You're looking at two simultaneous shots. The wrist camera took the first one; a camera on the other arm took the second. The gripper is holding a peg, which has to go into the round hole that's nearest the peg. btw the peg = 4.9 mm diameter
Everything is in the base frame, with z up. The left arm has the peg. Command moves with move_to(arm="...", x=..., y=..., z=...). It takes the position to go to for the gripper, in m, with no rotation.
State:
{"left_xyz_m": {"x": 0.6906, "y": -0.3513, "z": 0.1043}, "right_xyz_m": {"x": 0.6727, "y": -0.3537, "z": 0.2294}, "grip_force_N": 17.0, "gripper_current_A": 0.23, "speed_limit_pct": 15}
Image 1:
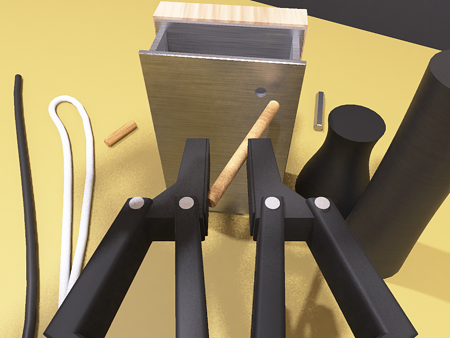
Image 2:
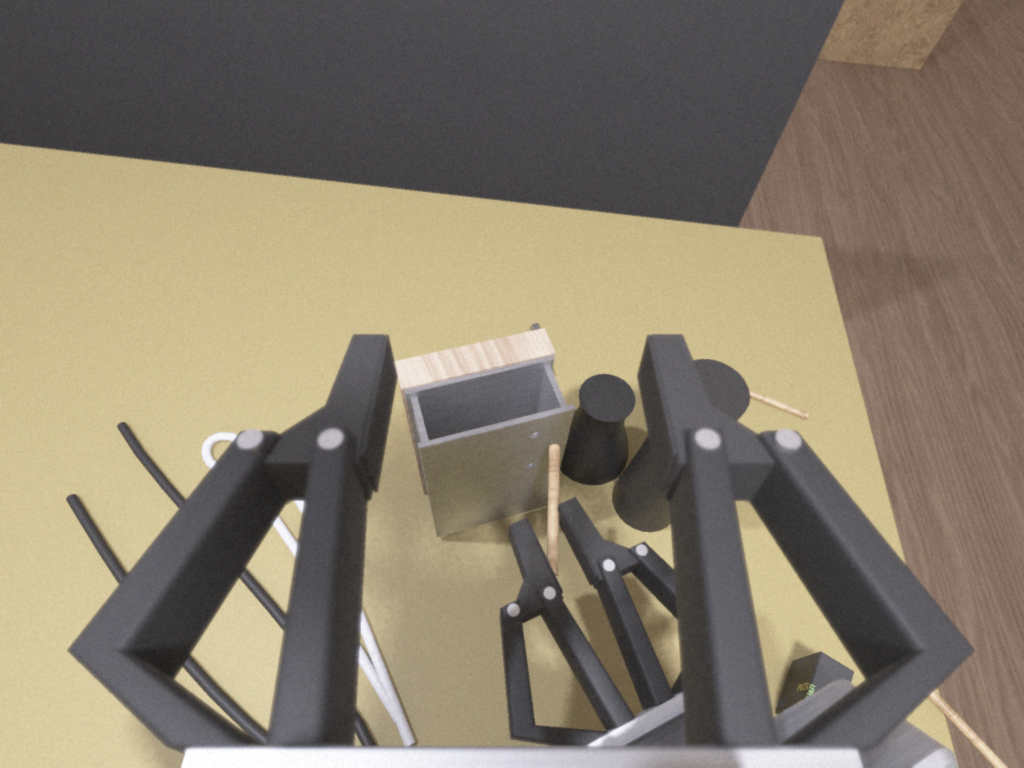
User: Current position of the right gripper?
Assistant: {"x": 0.6727, "y": -0.3537, "z": 0.2294}
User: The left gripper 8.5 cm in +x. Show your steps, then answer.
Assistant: Now at {"x": 0.6906, "y": -0.3513, "z": 0.1043}
Move by {"x": 0.0850, "y": 0.0000, "z": 0.0000}
x: 0.6906 + 0.0850 = 0.7756
y: -0.3513 + 0.0000 = -0.3513
z: 0.1043 + 0.0000 = 0.1043
Answer: move_to(arm="left", x=0.7756, y=-0.3513, z=0.1043)
